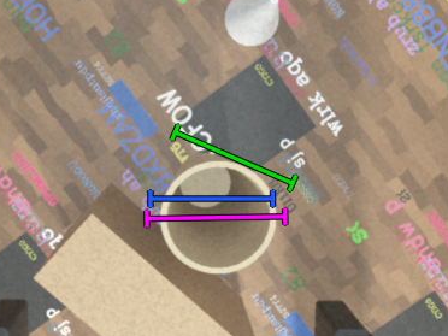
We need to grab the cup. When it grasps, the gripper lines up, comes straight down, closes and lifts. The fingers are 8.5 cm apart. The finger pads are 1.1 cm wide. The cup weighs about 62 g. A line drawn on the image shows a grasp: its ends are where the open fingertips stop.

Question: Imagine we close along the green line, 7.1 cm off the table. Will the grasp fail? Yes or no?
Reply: Yes
